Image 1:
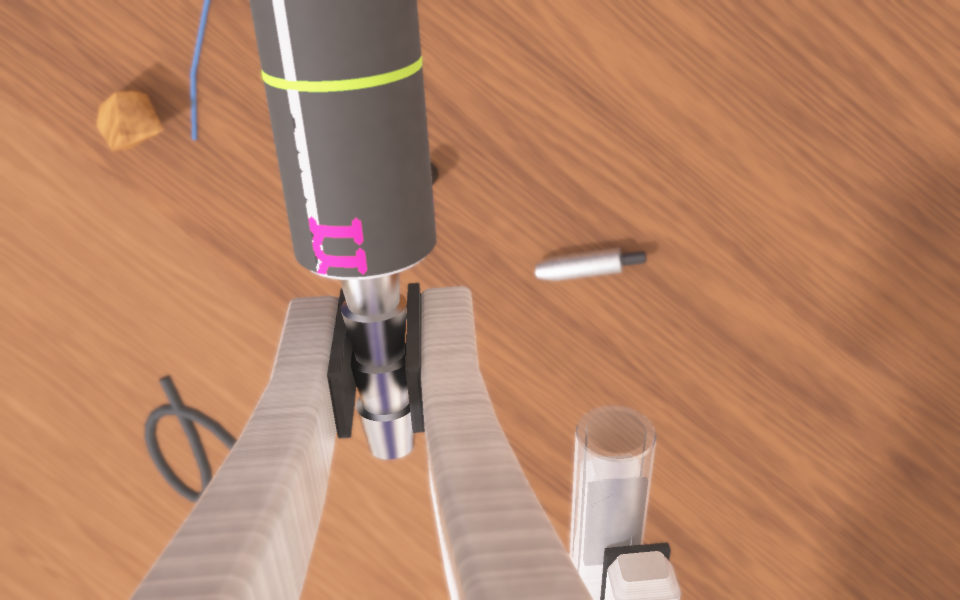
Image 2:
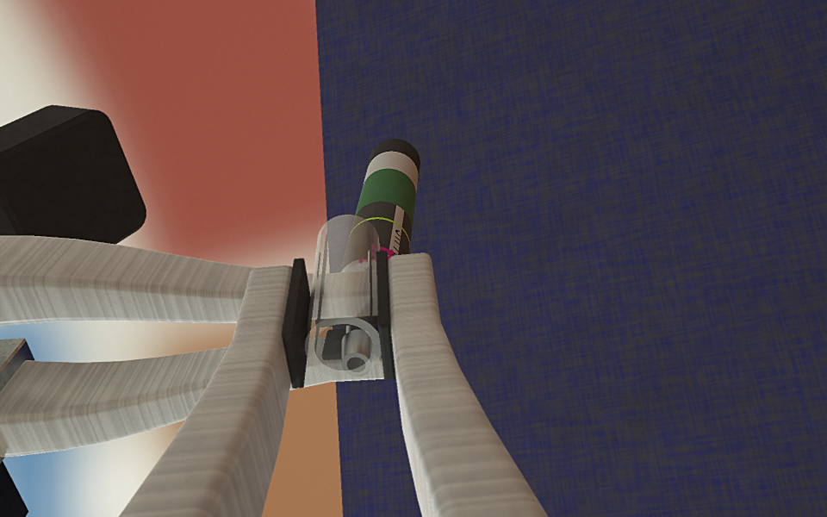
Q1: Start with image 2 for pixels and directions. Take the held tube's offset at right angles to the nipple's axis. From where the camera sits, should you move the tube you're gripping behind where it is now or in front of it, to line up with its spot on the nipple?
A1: Behind
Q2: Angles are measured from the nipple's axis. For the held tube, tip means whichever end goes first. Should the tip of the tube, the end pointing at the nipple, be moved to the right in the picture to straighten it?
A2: Yes
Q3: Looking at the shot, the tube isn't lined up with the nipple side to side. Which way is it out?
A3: Left
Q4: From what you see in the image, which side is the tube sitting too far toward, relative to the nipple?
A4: The left
